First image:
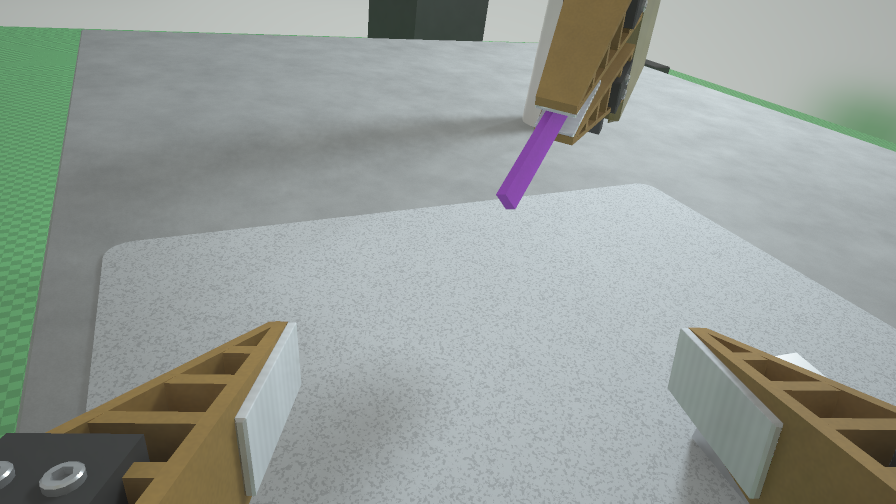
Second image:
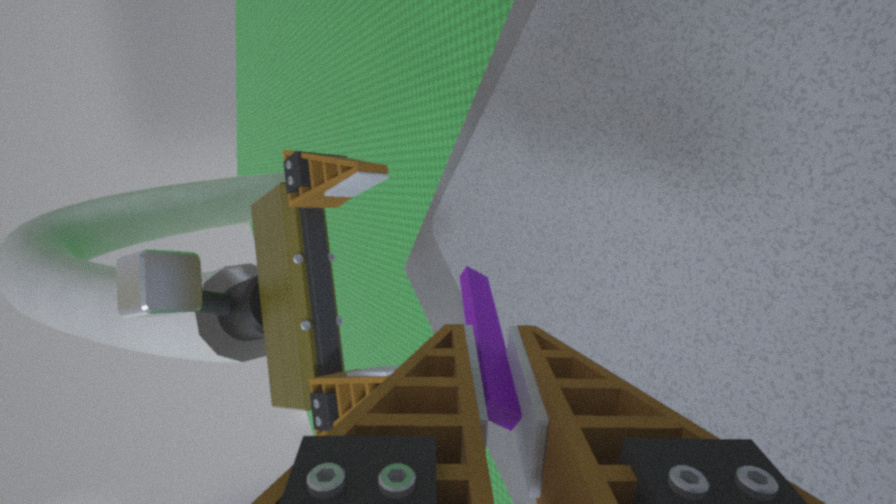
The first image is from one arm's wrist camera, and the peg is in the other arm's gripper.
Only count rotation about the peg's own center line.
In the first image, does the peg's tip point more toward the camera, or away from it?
toward

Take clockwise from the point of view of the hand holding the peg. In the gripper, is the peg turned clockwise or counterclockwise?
clockwise
